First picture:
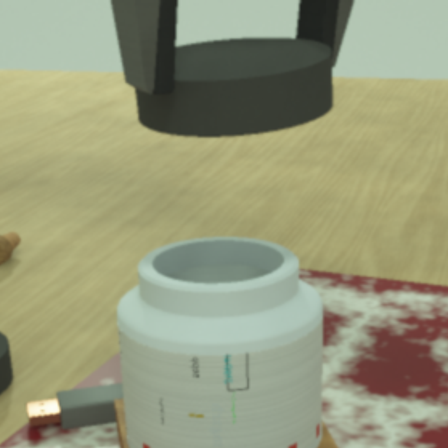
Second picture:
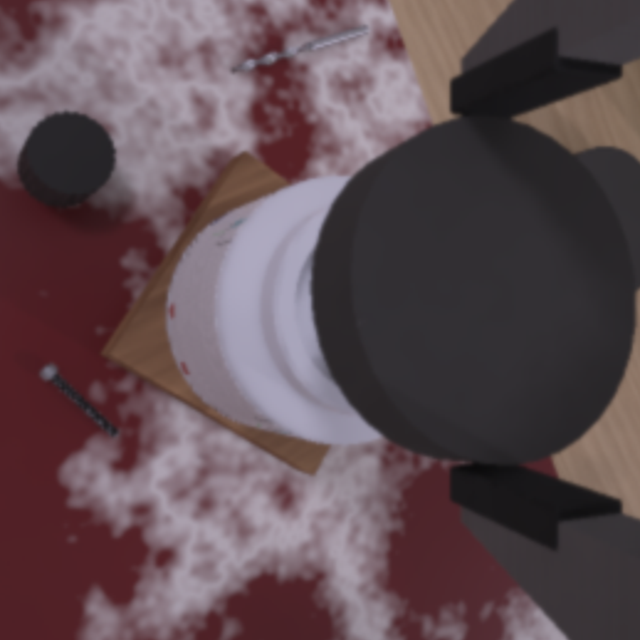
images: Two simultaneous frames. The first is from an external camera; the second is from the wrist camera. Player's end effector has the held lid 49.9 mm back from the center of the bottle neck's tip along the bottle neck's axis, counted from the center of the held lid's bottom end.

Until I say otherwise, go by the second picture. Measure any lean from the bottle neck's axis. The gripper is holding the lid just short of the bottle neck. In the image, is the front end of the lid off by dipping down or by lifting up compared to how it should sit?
down

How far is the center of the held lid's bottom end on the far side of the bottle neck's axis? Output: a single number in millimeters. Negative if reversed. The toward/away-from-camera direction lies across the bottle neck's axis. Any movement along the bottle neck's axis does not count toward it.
-10.1

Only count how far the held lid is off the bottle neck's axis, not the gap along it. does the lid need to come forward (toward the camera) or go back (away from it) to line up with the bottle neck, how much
back, 10.1 mm
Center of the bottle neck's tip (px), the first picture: (218, 260)
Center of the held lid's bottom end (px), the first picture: (235, 110)
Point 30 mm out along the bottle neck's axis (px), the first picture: (214, 170)
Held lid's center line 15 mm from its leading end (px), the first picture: (231, 59)
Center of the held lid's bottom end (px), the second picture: (458, 297)
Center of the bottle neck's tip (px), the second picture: (378, 306)
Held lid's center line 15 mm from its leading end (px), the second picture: (506, 287)
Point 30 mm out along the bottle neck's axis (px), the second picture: (445, 301)
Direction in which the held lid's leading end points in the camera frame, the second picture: [-0.52, 0.12, 0.85]
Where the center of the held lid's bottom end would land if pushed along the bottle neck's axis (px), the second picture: (340, 307)
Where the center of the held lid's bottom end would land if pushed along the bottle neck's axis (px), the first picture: (240, 267)

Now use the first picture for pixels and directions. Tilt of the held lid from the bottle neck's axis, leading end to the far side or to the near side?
Far side

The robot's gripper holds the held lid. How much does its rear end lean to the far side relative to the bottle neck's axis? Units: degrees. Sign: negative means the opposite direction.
-2.7
